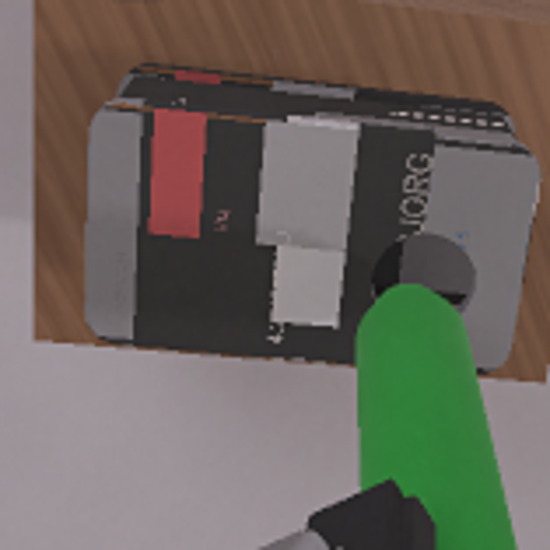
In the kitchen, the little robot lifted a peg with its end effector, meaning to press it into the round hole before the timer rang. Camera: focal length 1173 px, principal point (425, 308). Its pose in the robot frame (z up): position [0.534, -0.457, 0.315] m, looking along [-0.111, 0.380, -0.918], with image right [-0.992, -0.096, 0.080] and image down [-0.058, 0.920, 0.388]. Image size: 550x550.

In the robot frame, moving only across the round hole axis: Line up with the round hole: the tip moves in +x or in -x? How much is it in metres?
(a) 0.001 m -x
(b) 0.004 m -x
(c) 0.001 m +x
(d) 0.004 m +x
b
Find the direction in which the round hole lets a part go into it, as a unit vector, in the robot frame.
[0.00, 0.00, -1.00]
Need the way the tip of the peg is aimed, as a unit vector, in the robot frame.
[-0.01, -0.02, -1.00]
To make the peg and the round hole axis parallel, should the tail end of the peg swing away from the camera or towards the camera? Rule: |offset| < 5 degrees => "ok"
ok
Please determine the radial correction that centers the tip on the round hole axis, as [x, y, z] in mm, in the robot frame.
[-3.6, -2.3, 0.0]
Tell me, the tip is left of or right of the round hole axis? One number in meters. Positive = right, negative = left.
-0.004
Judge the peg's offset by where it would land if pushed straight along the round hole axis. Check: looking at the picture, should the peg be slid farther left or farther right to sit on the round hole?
Farther right
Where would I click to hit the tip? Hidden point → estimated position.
(408, 314)
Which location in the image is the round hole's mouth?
(423, 282)
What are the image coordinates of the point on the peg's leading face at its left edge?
(374, 320)
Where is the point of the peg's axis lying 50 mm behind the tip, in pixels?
(426, 452)
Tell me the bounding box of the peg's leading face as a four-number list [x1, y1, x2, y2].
[374, 283, 442, 345]
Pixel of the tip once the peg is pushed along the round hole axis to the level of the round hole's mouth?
(404, 292)
